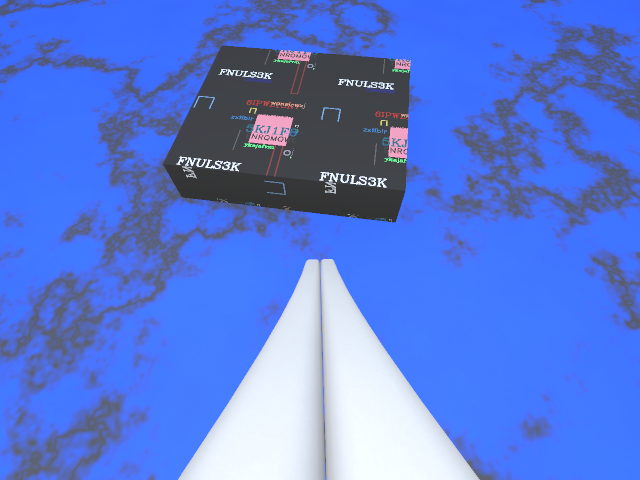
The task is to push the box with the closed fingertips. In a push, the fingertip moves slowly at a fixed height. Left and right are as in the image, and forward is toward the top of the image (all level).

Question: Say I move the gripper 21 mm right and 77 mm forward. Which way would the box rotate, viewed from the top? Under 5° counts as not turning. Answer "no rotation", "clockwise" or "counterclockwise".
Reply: counterclockwise
